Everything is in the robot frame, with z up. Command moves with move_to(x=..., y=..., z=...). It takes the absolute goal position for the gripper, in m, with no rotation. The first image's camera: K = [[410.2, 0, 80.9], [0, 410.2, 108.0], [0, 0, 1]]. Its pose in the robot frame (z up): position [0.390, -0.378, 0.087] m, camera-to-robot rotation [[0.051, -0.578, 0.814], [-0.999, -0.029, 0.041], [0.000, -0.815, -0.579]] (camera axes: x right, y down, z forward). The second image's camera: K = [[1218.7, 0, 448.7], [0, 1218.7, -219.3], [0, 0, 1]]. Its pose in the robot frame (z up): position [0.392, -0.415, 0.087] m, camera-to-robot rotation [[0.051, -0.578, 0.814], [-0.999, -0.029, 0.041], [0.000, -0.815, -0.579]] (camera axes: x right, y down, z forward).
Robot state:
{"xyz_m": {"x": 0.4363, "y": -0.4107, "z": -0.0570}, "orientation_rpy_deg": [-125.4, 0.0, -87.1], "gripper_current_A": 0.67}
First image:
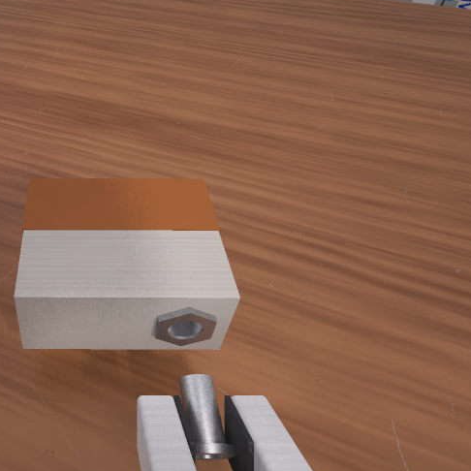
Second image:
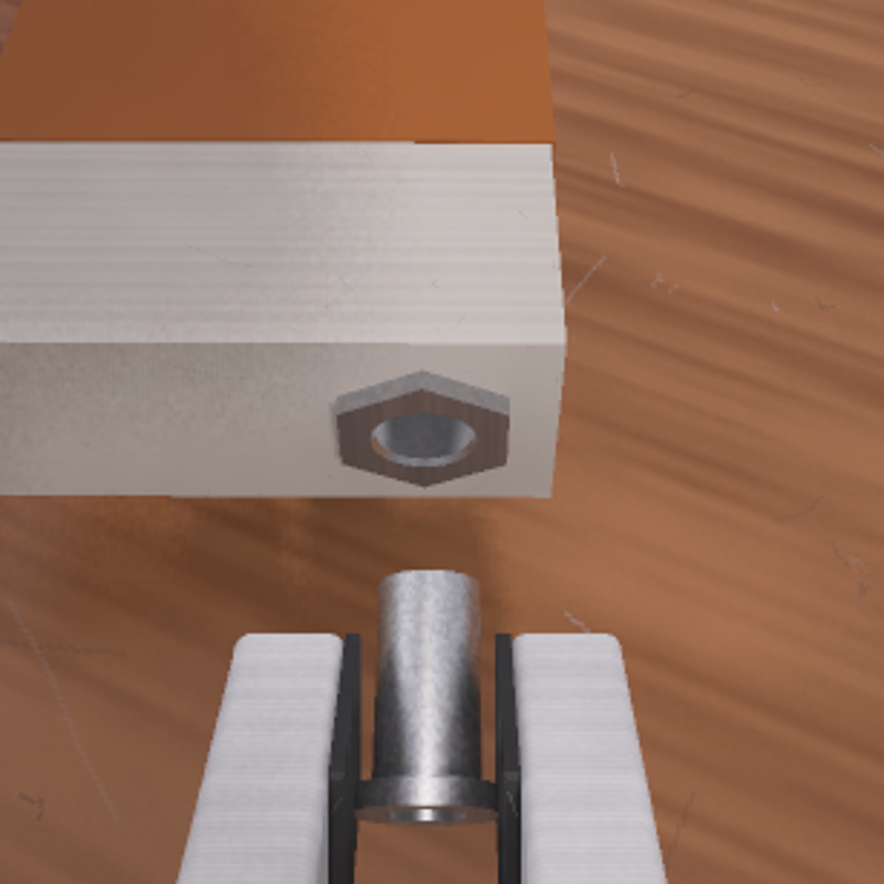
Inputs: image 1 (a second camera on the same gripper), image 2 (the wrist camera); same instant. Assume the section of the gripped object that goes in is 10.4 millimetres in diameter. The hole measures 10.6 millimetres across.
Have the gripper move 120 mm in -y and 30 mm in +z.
move_to(x=0.4363, y=-0.5307, z=-0.0270)
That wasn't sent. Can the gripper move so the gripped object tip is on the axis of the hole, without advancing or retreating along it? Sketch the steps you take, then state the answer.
Now at {"x": 0.4363, "y": -0.4107, "z": -0.0570}
Move by {"x": 0.0000, "y": 0.0009, "z": 0.0027}
x: 0.4363 + 0.0000 = 0.4363
y: -0.4107 + 0.0009 = -0.4098
z: -0.0570 + 0.0027 = -0.0543
Answer: move_to(x=0.4363, y=-0.4098, z=-0.0543)
